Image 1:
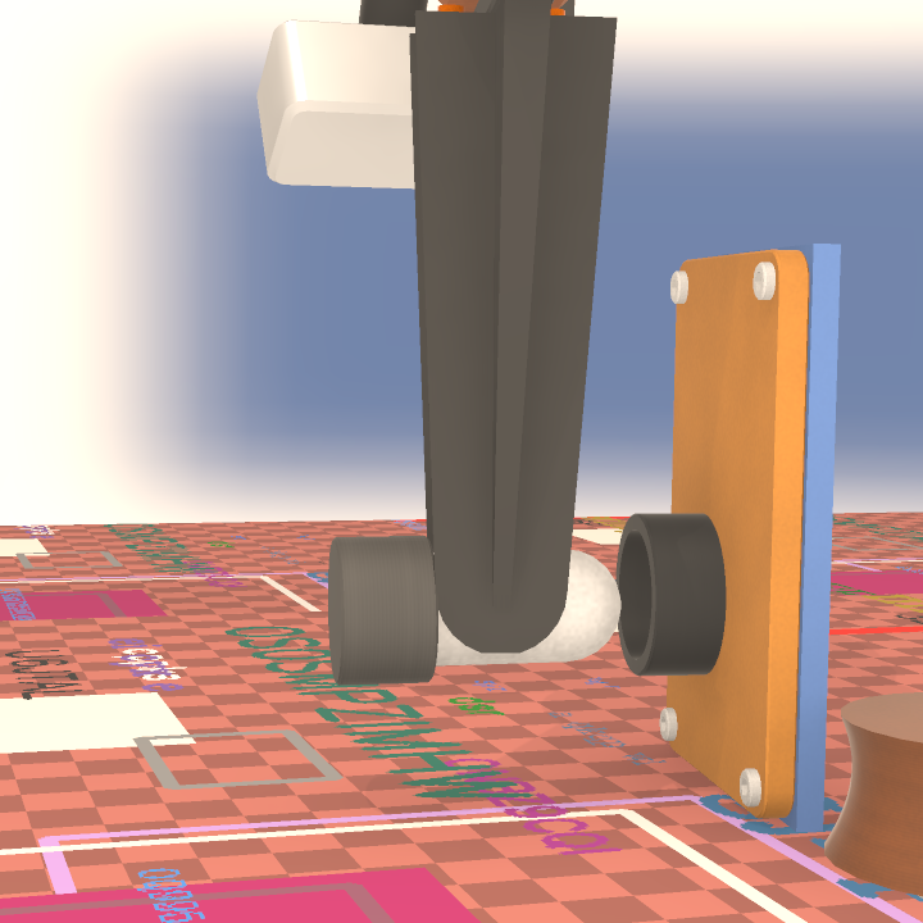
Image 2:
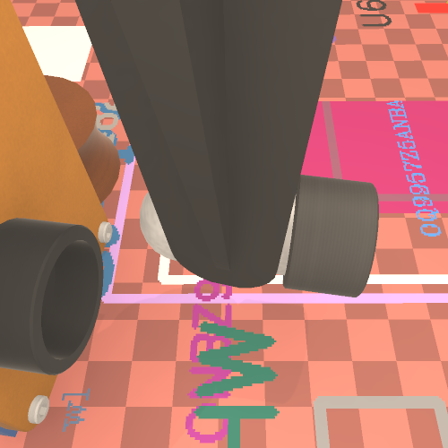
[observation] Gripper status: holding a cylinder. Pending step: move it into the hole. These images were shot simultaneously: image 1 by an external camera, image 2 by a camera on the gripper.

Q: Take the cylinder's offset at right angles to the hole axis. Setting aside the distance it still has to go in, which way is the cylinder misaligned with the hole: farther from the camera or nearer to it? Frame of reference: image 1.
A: Nearer
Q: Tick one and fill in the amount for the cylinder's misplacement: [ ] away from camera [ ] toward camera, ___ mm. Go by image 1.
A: Toward camera, 23 mm
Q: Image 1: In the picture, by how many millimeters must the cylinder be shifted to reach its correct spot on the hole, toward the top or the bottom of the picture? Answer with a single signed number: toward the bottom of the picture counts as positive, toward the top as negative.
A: -2 mm
